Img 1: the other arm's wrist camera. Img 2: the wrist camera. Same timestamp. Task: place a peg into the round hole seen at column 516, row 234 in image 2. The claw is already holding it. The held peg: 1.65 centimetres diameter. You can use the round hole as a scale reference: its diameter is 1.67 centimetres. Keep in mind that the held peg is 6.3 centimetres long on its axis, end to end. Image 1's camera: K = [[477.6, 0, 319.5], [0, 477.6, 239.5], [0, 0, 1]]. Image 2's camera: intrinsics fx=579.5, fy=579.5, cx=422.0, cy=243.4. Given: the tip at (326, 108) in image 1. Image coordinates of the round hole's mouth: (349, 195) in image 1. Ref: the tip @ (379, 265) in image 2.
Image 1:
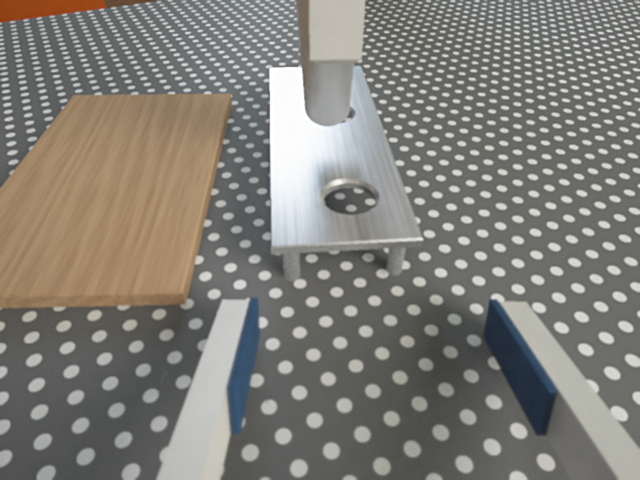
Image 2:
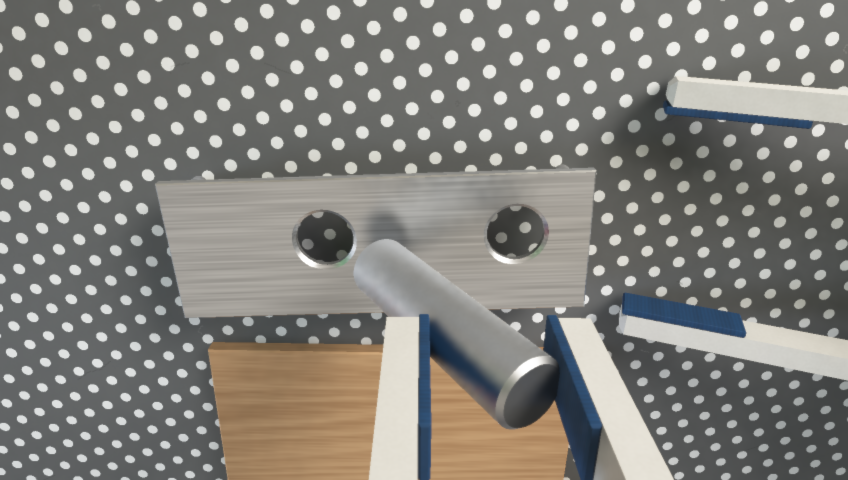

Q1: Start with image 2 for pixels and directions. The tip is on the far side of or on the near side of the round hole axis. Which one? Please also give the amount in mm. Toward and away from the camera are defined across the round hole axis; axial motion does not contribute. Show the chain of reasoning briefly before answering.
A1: Image 2: tip at (379, 265), round hole at (516, 234)
Image 1: tip at (326, 108), round hole at (349, 195)
Let g be the gap along the axis, d the offset away from image 2's camera, and s the offset to the right in image 2
s ≈ -39.2 mm
In image 2 it looks -5.4 mm out along the axis: 0.41 g + 0.88 d + 0.26 s = -5.4
In image 1 it looks 31.0 mm out along the axis: 0.8 g - 0.14 d - 0.58 s = 31.0
Solving: g = 10.4 mm, d = 0.6 mm
Answer: far side, 0.6 mm
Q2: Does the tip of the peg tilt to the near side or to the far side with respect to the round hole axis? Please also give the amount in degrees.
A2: near side, 6 degrees
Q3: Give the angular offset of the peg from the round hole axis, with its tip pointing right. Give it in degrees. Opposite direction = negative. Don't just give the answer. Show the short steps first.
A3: Tip at (379, 265)
50 mm back along its center line: (491, 361)
If it were straight, that would be at (361, 375)
The difference has a component of 127.9 px right
At about 4.93 px/mm, that's 127.9 / 4.93 = 25.9 mm
Its back end leans asin(25.9 / 50) = 31° that way, so its tip points left
Answer: -31
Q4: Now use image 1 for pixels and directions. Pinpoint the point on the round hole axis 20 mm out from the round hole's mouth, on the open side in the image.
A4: (352, 139)
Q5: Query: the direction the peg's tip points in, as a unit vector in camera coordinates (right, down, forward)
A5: [0.01, 0.28, 0.96]
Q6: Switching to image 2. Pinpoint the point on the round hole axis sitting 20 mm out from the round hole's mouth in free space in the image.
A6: (527, 264)
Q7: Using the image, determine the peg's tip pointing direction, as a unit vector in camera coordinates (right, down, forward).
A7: [-0.53, -0.37, 0.77]
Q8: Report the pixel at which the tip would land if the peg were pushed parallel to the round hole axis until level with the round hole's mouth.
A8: (381, 250)
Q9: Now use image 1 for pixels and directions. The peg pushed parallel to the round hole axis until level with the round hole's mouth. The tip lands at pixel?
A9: (326, 133)
